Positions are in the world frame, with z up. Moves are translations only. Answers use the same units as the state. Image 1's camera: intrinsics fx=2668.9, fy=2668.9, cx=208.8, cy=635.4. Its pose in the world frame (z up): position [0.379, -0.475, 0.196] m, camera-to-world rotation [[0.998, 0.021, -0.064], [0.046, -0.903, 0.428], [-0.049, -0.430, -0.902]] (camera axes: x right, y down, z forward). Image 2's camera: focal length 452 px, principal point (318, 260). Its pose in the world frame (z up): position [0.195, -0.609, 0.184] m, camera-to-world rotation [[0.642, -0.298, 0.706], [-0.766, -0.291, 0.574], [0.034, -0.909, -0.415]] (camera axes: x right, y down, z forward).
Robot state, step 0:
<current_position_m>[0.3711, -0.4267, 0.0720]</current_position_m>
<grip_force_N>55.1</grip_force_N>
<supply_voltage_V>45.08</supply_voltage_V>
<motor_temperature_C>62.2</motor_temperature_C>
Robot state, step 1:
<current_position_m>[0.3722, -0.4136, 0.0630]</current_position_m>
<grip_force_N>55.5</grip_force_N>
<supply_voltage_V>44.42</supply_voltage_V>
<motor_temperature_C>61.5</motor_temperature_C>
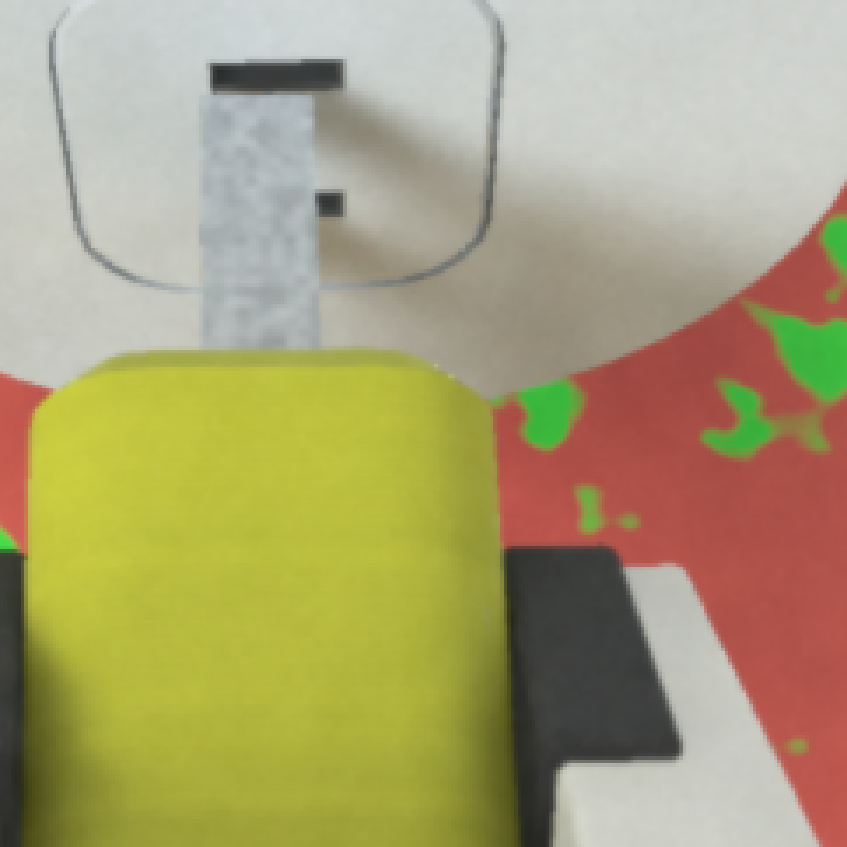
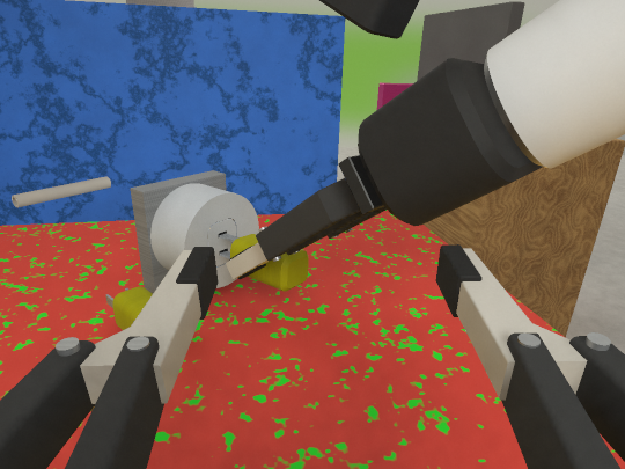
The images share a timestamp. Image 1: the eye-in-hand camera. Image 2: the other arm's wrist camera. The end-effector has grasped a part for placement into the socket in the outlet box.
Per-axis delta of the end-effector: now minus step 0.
[0.0011, 0.0131, -0.0090]
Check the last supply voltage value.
44.42 V
